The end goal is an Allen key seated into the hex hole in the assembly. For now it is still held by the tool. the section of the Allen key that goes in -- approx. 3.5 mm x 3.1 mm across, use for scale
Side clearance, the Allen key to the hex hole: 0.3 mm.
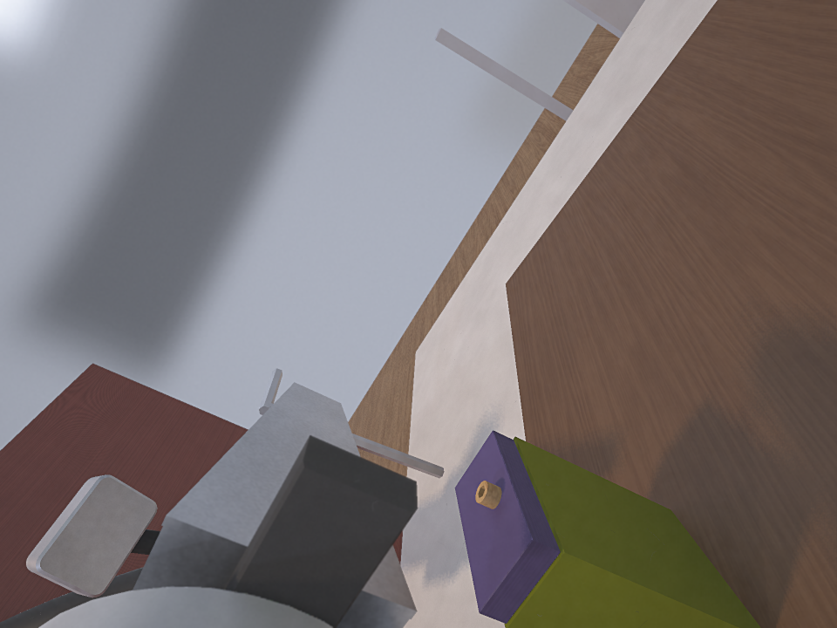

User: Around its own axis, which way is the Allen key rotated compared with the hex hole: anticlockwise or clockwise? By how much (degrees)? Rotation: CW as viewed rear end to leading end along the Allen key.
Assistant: Unclear from this view: probably between 14 deg clockwise and 27 deg anticlockwise. A closer look or another angle would help.

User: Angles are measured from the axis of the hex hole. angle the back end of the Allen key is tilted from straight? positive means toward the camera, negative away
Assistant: +2°

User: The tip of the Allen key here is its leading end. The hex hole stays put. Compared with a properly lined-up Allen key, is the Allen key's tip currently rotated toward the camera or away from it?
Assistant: The tip is rotated 2° away from the camera.

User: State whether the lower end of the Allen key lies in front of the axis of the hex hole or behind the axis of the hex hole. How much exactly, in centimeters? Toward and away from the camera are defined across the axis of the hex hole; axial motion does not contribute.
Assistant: behind, 0.04 cm

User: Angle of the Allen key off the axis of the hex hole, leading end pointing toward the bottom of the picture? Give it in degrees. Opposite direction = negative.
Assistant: -3
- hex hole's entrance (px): (481,491)
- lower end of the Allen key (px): (441,473)
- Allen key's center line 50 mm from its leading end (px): (293,417)
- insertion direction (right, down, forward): [0.88, 0.44, 0.19]
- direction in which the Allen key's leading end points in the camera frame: [0.89, 0.40, 0.23]
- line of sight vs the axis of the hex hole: 65 deg
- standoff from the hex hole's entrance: 1.46 cm
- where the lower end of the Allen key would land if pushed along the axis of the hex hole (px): (481,490)
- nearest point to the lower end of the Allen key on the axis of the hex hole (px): (442,474)
